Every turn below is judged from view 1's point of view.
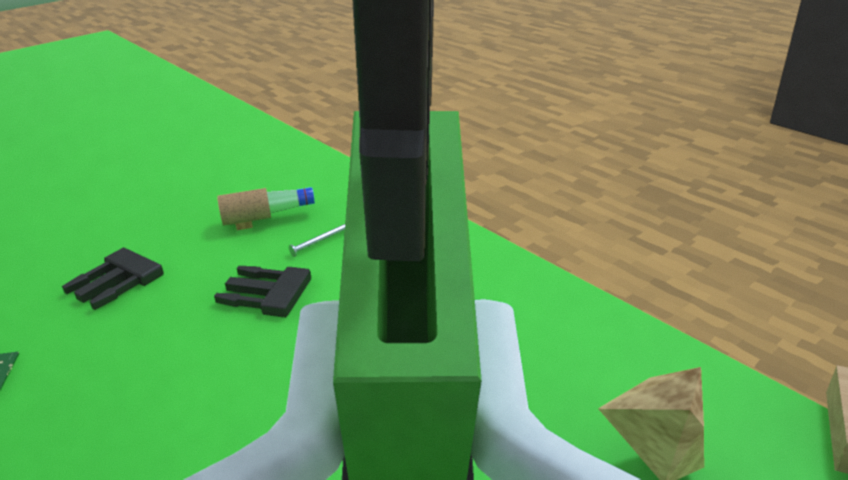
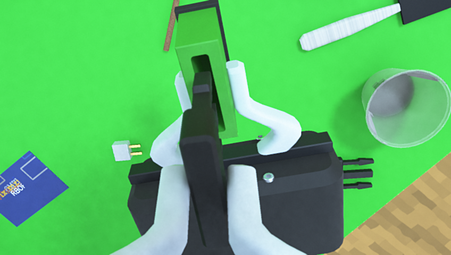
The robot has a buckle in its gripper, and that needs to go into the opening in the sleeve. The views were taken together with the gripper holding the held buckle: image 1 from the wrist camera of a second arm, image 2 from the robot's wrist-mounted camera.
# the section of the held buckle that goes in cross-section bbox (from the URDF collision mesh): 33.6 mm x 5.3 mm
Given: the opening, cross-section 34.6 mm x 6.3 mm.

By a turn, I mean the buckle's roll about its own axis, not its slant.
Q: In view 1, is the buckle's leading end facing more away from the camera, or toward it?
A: away
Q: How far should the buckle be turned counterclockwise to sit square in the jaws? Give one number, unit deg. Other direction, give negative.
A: -9
